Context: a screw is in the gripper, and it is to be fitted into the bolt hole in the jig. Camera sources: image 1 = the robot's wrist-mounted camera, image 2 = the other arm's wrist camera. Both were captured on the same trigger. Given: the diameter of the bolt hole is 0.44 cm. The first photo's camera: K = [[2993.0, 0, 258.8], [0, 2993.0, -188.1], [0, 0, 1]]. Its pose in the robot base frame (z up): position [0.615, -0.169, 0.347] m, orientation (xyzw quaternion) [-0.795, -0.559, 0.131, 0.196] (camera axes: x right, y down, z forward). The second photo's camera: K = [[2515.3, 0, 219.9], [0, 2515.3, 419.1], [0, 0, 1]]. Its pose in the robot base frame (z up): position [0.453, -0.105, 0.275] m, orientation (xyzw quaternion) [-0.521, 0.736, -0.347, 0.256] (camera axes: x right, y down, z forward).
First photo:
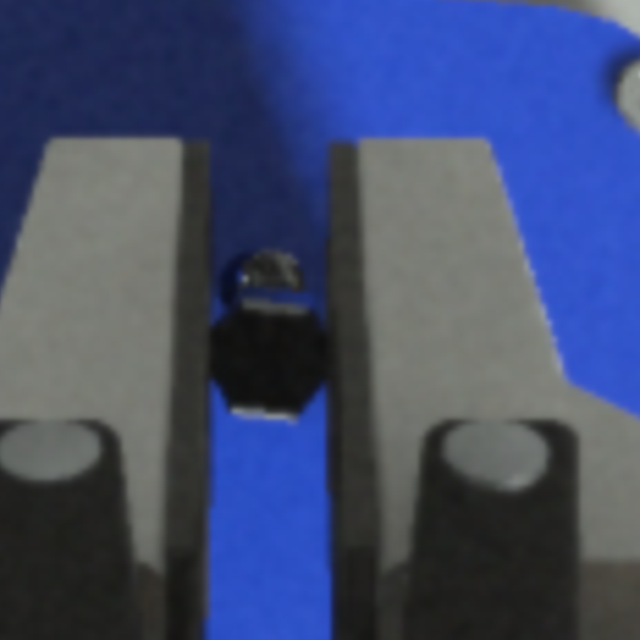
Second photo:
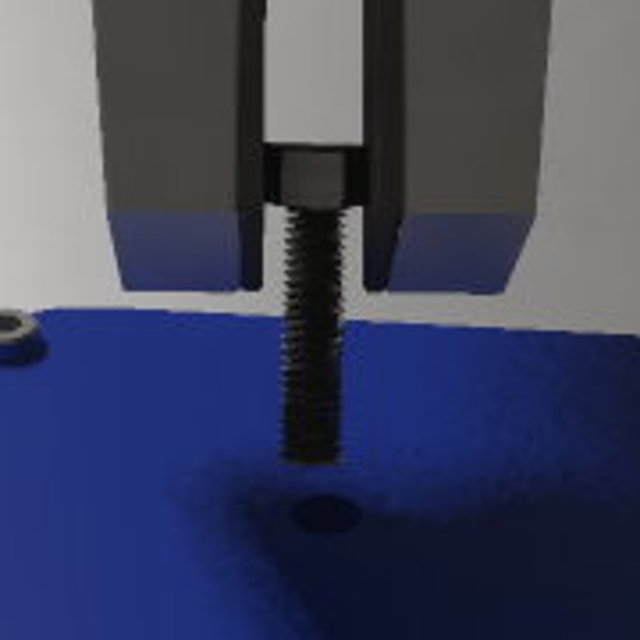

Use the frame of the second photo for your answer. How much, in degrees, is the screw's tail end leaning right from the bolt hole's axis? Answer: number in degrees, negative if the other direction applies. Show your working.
Tip at (310, 462)
10 mm back along its center line: (314, 298)
If it were straight, that would be at (313, 320)
The difference has a component of 0.0 px left
At about 16.81 px/mm, that's 0.0 / 16.81 = 0.0 mm
Its tail end leans asin(0.0 / 10) = 0° that way
So: 0
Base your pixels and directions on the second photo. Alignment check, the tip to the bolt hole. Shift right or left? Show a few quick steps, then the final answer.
Tip at (310, 462), bolt hole at (326, 514)
Gap along the axis ≈ 3.5 mm
Pushed straight in, it lands at (309, 510)
Its miss has a component of 17.2 px left
Scale that way ≈ 16.26 px/mm
Offset = 17.2 / 16.26 = 1.1 mm
So: right
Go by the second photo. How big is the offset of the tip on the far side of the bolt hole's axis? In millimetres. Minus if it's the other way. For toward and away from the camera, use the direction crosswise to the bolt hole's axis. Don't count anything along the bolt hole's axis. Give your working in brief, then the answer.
Tip at (310, 462), bolt hole at (326, 514)
Gap along the axis ≈ 3.5 mm
Pushed straight in, it lands at (309, 510)
Its miss has a component of 4.2 px to the far side
Scale that way ≈ 9.22 px/mm
Offset = 4.2 / 9.22 = 0.5 mm
So: 0.5
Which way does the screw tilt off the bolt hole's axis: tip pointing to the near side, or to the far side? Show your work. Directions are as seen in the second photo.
If it were straight, the screw would be seen about 57° from end-on
It's seen about 81° from end-on
Its tail end leans 81 - 57 = 24° to the far side, so its tip points to the near side
So: near side
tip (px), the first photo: (271, 282)
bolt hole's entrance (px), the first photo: (254, 286)
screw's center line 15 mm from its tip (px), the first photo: (269, 342)
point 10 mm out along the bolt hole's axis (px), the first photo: (254, 250)
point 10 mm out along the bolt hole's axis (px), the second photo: (330, 375)
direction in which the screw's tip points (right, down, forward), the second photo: [-0.02, 0.99, 0.14]
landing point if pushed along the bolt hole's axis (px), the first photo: (271, 294)
